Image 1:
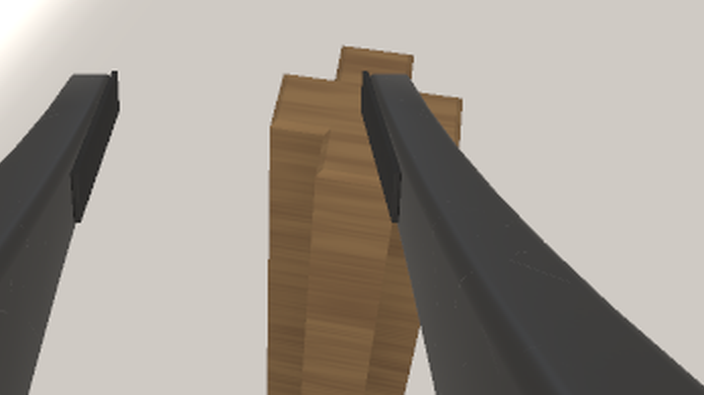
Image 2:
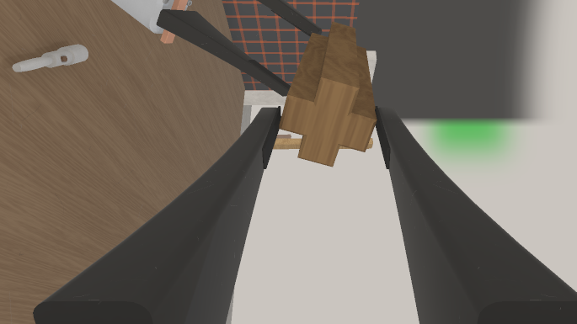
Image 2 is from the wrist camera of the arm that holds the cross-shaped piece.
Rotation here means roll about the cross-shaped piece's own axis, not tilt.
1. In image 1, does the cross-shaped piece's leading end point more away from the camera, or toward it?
Toward
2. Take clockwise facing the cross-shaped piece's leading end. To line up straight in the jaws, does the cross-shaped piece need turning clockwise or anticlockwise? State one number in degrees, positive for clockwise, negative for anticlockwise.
16
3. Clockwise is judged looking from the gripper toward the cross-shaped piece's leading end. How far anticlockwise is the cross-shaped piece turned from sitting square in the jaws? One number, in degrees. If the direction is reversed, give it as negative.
-16
